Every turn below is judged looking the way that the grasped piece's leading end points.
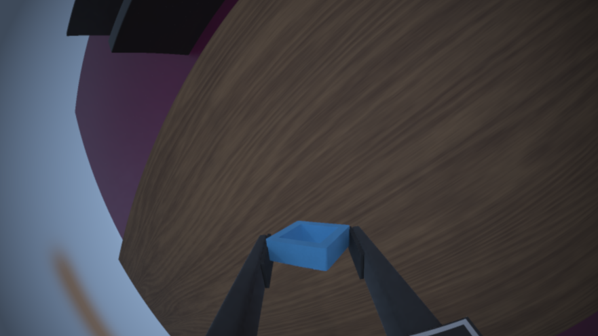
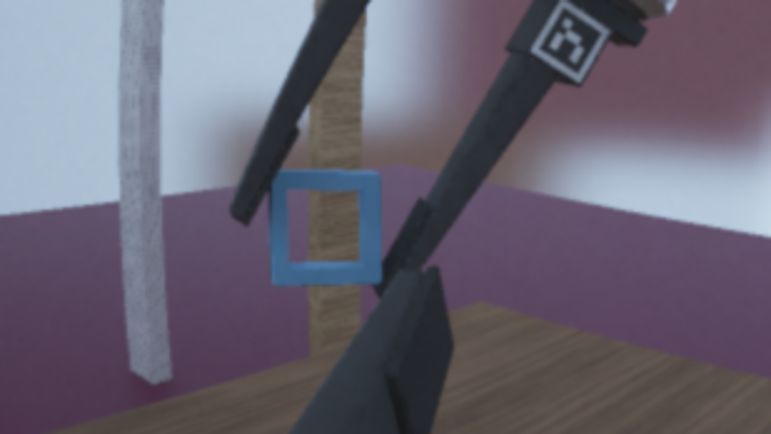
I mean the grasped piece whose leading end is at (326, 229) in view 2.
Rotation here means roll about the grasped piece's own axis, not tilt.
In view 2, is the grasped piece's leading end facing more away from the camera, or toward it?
Toward

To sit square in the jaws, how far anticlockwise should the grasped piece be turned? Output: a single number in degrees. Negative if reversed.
29

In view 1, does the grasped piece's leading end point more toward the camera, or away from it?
Away
